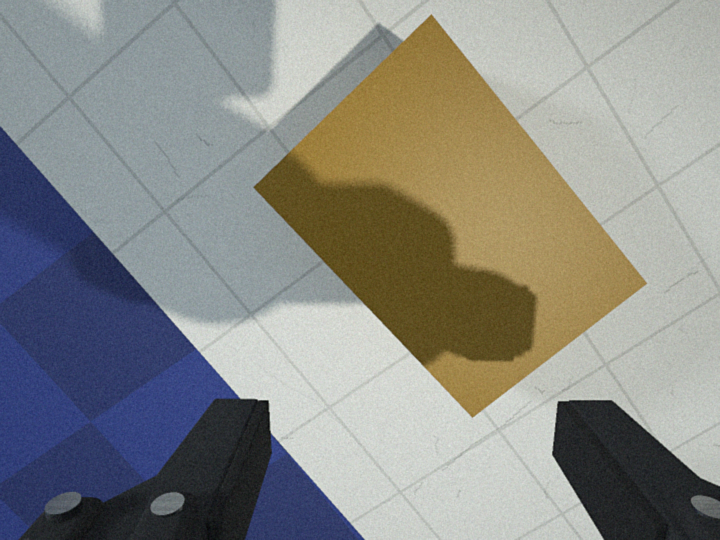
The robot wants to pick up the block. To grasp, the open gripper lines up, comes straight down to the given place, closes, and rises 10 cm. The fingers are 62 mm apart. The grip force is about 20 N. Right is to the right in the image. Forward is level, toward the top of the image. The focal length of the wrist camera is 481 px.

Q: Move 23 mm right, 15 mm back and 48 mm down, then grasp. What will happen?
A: It slips out as the fingers close.

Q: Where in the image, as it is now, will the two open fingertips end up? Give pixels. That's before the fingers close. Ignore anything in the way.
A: (373, 384) and (566, 385)

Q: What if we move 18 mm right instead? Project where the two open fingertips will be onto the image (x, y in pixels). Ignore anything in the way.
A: (354, 427) and (638, 428)

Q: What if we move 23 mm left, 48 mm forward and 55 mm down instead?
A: (224, 188) and (426, 187)

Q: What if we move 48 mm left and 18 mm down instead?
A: (99, 386) and (340, 387)

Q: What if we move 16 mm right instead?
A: (342, 426) and (626, 428)

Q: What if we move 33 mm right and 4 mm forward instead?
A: (423, 411) and (710, 412)

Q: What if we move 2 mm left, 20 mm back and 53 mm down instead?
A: (298, 392) and (482, 392)
